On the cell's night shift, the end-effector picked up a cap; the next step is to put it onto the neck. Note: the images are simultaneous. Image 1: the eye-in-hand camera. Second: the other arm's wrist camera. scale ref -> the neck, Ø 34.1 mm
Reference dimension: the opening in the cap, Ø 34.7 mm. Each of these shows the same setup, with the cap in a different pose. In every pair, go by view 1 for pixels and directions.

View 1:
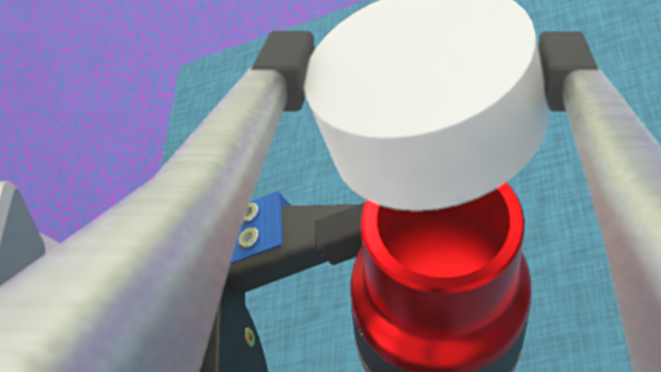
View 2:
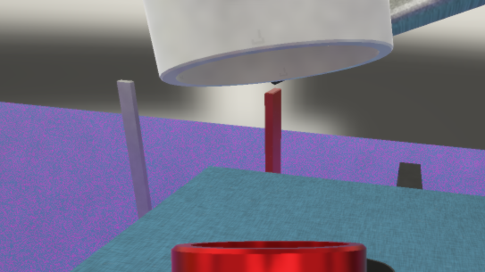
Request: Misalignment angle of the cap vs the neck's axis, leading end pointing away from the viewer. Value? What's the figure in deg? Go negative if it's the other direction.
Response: -5.3

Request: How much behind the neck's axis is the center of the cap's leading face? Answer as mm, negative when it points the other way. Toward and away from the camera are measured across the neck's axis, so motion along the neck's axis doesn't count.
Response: -2

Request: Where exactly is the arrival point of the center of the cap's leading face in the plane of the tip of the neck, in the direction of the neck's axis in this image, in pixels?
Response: (437,224)

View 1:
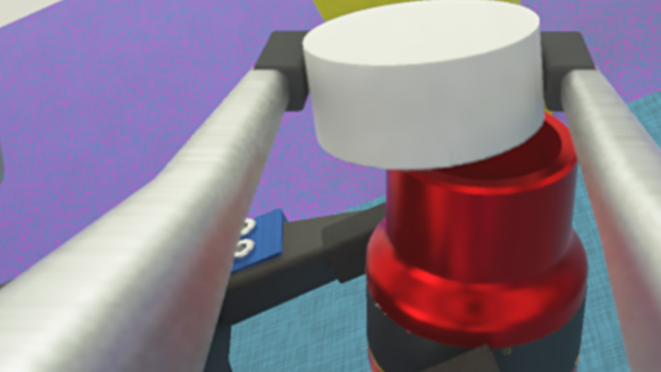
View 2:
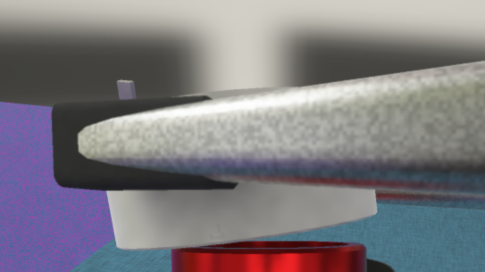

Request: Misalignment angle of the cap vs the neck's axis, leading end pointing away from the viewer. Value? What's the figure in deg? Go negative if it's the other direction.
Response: -5.7

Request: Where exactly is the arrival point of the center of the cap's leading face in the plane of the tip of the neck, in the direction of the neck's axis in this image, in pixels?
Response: (430,136)

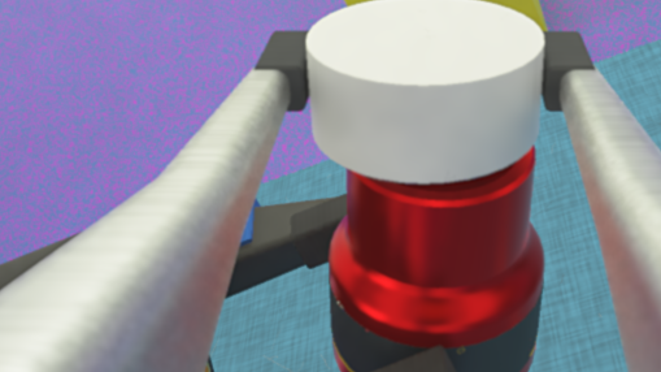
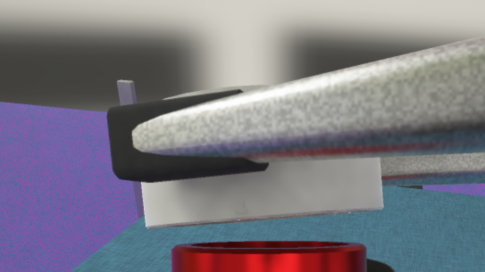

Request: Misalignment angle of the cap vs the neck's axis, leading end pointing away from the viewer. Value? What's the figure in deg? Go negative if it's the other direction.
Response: -4.5

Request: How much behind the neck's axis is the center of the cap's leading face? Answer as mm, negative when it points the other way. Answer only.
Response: 0

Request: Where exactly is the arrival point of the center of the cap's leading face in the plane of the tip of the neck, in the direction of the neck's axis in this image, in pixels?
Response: (425,144)

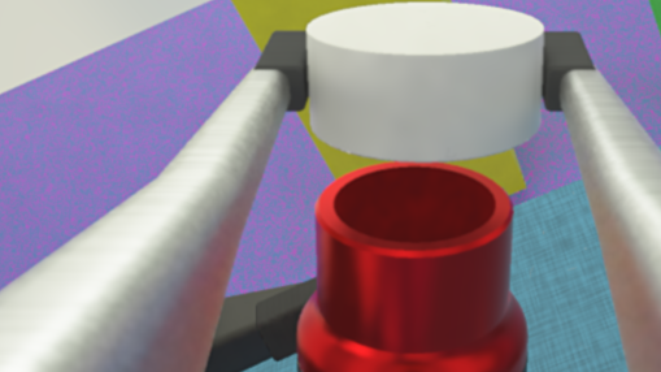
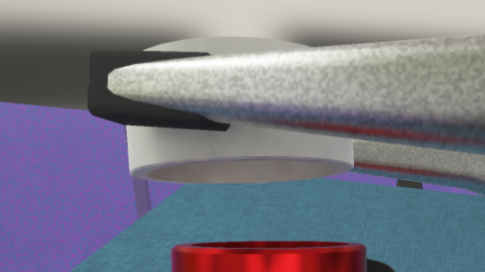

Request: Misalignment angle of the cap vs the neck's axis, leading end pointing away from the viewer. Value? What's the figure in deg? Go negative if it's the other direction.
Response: -2.7

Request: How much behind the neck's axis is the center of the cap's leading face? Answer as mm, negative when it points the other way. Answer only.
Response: 5

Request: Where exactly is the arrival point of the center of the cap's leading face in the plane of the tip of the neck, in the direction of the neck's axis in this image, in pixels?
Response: (424,186)
